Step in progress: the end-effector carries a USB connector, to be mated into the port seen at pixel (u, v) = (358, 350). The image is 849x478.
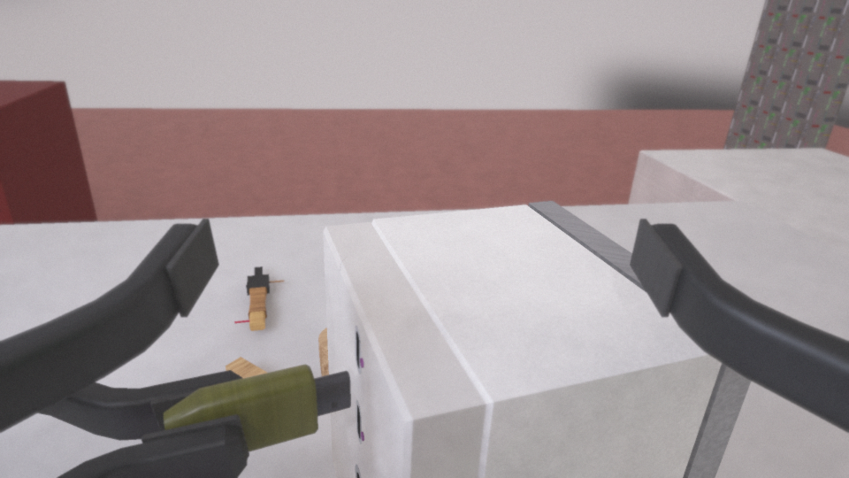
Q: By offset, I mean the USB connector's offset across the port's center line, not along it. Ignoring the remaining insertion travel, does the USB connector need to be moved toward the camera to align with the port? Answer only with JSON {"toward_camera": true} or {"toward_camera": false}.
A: {"toward_camera": false}
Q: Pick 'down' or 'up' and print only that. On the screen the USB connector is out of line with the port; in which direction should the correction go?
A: up
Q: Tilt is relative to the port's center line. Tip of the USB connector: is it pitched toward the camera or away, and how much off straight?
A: Away, 4°
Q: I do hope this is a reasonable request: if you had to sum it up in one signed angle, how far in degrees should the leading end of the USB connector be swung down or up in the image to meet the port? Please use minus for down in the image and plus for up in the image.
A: -3°
